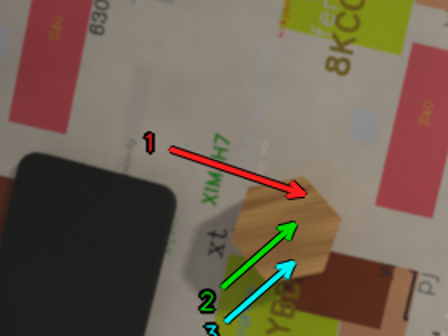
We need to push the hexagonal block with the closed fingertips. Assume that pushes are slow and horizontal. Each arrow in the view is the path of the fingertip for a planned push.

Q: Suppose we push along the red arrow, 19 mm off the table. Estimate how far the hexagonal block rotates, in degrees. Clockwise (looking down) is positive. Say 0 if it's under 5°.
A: 39
